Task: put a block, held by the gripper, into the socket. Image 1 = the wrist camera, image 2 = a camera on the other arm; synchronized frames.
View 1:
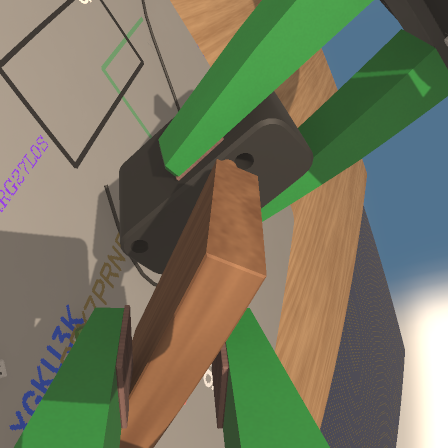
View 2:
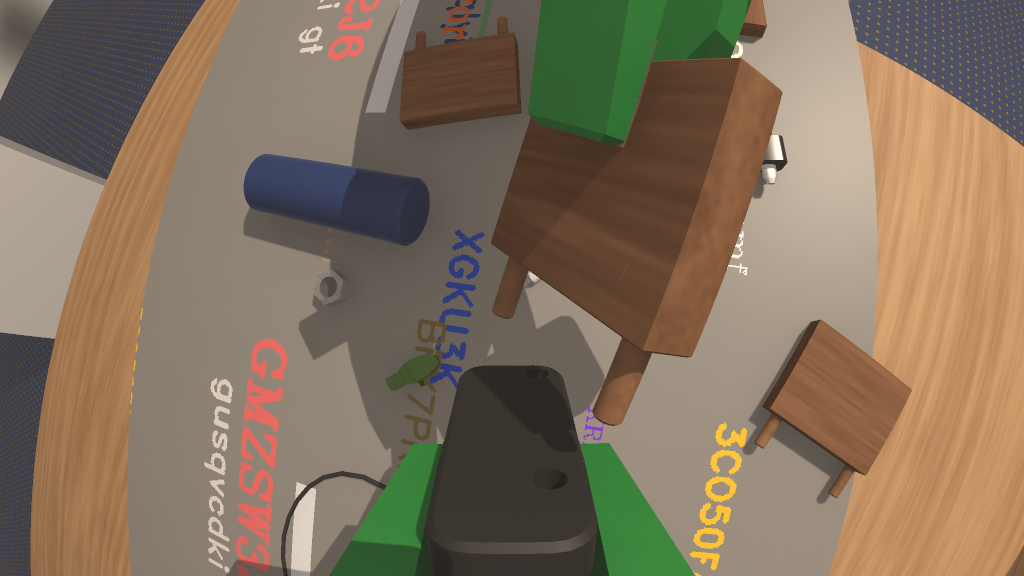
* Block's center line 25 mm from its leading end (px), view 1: (187, 280)
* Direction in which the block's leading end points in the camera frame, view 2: [-0.30, 0.93, 0.22]

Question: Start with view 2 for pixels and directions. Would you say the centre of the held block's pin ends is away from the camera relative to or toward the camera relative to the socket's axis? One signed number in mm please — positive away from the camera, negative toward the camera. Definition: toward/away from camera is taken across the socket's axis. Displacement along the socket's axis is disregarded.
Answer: -0.3
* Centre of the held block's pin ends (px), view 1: (195, 233)
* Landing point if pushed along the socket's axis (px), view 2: (543, 416)
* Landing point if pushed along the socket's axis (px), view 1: (189, 205)
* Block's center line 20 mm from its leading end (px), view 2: (577, 267)
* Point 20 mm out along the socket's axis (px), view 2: (544, 328)

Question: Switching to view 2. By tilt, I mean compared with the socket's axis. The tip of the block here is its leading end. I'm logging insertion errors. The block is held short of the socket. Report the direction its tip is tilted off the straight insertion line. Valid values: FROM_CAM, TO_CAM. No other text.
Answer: TO_CAM

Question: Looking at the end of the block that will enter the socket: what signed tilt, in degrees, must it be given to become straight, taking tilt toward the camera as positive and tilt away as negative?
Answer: -2°
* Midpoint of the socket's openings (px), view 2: (542, 416)

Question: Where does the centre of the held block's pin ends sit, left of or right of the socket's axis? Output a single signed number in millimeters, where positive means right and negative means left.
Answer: 0.2

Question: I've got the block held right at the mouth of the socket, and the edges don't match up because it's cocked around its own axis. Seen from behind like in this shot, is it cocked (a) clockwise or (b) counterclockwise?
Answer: b

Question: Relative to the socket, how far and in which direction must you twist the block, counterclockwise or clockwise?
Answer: Twist it 24° clockwise.
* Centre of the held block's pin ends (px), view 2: (544, 358)

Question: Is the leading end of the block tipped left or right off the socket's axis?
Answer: Left

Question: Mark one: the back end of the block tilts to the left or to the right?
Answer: right
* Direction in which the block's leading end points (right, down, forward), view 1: [0.12, -0.35, 0.93]
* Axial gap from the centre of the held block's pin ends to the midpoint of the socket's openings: 13.7 mm

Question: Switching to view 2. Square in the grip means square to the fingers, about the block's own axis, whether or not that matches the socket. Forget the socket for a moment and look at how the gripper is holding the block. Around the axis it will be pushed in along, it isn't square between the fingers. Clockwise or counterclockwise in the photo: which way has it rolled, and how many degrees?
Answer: clockwise, 21 degrees

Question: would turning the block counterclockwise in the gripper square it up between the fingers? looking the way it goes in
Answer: yes
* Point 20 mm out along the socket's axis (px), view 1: (197, 248)
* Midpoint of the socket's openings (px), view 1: (189, 206)
